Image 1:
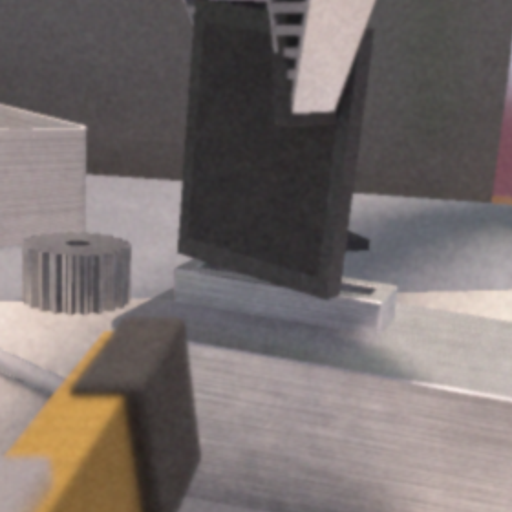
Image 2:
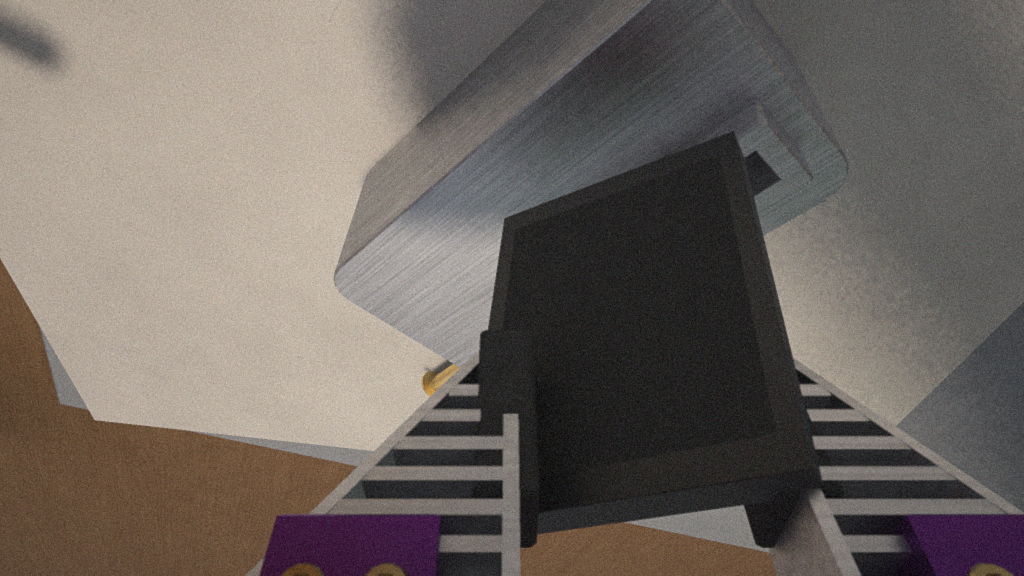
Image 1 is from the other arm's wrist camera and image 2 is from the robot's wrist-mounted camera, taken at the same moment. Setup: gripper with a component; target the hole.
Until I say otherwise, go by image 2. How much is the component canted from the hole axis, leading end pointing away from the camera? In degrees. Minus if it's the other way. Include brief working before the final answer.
If it were straight, the component would be seen about 38° from end-on
It's seen about 39° from end-on
Its back end leans 39 - 38 = 1° away from the camera, so its leading end points toward the camera
So: -1
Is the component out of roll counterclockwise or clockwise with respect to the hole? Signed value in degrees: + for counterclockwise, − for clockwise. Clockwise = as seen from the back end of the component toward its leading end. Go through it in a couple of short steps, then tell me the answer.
Across its leading end, its midline runs from [512, 227] to [739, 143]
Matched to the hole, that would run from [529, 246] to [723, 118]
So it's rolled about 15° clockwise
So: -15
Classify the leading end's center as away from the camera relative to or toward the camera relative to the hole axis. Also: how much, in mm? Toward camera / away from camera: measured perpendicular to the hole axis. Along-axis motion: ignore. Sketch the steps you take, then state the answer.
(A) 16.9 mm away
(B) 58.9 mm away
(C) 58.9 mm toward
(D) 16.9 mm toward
Image 2: leading end at [616, 189], hole at [662, 231]
Image 1: leading end at [256, 274], hole at [287, 277]
Let g be the gap along the axis, d the offset away from image 2's camera, and s the offset to the right in image 2
s ≈ -7.7 mm
In image 2 it looks -9.5 mm out along the axis: 0.67 g + 0.74 d + 0.03 s = -9.5
In image 1 it looks 0.2 mm out along the axis: 0.96 g + 0.17 d + 0.2 s = 0.2
Solving: g = 4.8 mm, d = -16.9 mm
So: D
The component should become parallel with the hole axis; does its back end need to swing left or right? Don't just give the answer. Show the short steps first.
Leading end at [616, 189]
50 mm back along its center line: [622, 415]
If it were straight, that would be at [639, 413]
The difference has a component of 17.7 px left
At about 7.31 px/mm, that's 17.7 / 7.31 = 2.4 mm
Its back end leans asin(2.4 / 50) = 3° that way, so its leading end points right
So: Right
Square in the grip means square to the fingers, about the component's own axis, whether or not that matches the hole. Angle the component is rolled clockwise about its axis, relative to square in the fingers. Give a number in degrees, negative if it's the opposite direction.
-30
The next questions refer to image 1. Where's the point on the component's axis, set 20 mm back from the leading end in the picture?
[263, 197]
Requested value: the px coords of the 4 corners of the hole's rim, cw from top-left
[196, 266], [210, 260], [377, 287], [369, 295]
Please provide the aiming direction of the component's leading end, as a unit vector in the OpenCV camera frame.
[-0.16, 0.94, 0.30]
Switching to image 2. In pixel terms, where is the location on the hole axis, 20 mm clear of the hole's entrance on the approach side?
[674, 301]
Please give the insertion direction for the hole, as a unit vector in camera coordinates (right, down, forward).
[0.05, -0.72, 0.69]
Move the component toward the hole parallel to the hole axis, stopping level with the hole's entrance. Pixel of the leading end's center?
[615, 173]
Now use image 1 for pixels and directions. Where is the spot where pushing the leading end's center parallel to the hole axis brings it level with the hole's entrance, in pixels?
[255, 292]
